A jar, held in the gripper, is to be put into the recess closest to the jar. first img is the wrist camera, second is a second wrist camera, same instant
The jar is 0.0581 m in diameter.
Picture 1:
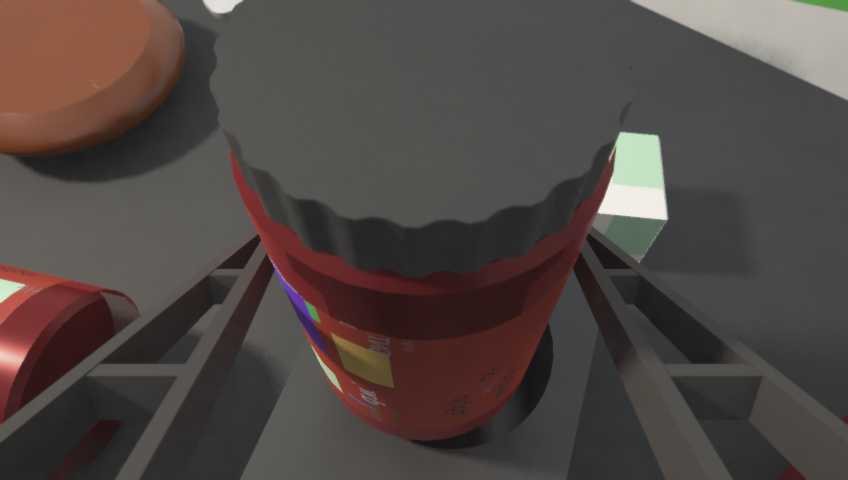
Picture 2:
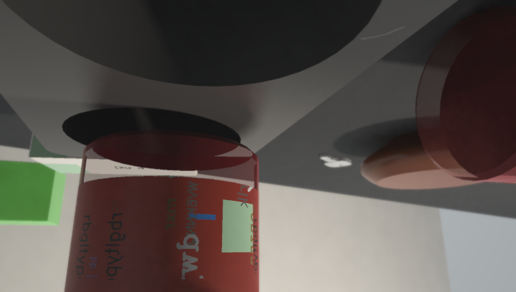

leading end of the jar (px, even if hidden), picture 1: [424, 335]
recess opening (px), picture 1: [449, 341]
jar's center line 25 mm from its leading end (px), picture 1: [424, 297]
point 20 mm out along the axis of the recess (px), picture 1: [452, 313]
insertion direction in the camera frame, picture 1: [0.00, 0.51, 0.86]
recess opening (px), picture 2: [156, 139]
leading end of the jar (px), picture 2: [175, 154]
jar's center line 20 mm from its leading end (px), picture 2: [172, 212]
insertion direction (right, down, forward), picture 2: [0.00, -0.96, 0.28]
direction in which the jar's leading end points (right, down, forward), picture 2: [0.00, -0.96, 0.28]
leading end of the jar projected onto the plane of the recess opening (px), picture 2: [176, 139]
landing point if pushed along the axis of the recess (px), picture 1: [424, 342]

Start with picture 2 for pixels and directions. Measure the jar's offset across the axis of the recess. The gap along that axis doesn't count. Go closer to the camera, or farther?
Farther.

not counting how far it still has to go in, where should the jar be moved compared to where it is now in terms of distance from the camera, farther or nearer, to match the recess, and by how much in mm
farther, 2.1 mm

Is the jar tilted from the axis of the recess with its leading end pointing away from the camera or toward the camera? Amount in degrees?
0.2° away

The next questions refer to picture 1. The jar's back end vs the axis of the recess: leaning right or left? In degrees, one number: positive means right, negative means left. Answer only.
-0.2
